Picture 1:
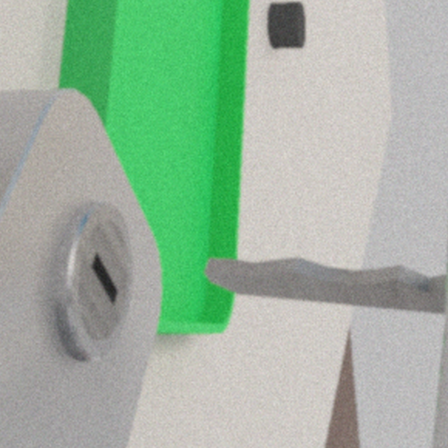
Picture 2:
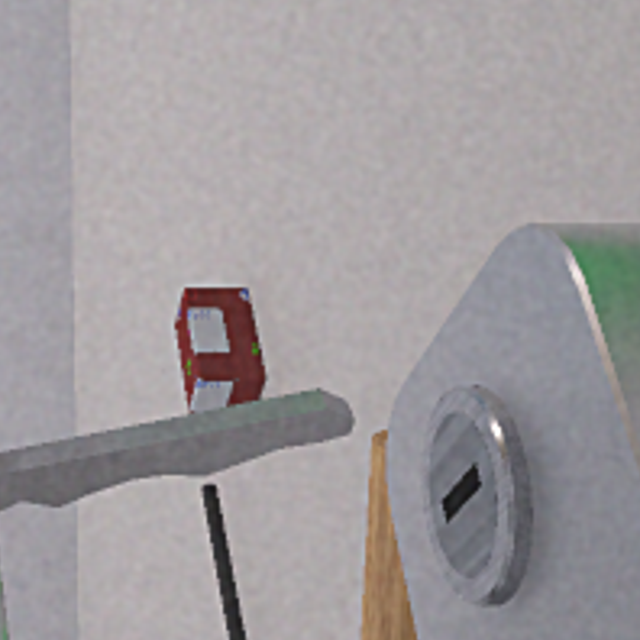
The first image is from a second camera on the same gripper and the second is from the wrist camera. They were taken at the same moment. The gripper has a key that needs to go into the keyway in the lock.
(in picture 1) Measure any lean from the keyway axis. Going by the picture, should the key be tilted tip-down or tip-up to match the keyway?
tip-down

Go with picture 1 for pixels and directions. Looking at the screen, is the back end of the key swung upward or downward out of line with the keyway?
downward

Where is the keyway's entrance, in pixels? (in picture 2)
(461, 493)

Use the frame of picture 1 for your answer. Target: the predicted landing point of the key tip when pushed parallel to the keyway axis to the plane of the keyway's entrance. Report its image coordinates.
(127, 272)

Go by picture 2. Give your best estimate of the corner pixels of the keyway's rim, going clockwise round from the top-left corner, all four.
(476, 461), (482, 485), (447, 524), (441, 500)

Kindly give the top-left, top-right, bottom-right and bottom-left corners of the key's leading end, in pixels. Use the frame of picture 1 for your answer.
(209, 258), (215, 267), (210, 281), (203, 272)

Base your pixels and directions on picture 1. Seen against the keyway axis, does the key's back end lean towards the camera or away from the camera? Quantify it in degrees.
10° towards

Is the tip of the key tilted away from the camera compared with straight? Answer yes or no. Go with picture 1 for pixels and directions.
yes

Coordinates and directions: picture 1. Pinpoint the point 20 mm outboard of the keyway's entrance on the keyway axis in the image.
(265, 275)

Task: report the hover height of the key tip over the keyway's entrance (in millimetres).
10.9

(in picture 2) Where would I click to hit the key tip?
(348, 417)

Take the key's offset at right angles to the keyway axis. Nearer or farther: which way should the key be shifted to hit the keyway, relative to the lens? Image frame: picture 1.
Nearer

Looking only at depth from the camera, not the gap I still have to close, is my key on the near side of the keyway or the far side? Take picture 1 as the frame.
It's on the far side.

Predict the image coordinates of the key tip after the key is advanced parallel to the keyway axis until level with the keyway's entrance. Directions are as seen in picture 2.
(471, 418)

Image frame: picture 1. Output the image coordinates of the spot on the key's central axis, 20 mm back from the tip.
(353, 283)

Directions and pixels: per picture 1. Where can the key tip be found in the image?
(210, 270)

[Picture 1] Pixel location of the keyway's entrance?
(104, 279)

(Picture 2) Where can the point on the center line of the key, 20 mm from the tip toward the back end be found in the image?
(130, 461)

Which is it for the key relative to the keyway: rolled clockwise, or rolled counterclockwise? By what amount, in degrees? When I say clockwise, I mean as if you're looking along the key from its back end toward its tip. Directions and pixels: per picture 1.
5° counterclockwise

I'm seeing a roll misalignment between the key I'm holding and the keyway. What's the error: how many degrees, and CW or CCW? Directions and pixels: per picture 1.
5° CCW

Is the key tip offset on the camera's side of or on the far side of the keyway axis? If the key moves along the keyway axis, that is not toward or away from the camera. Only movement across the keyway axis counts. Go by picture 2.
Camera's side

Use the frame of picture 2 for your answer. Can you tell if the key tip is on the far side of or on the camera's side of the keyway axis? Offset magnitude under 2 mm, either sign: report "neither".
Camera's side
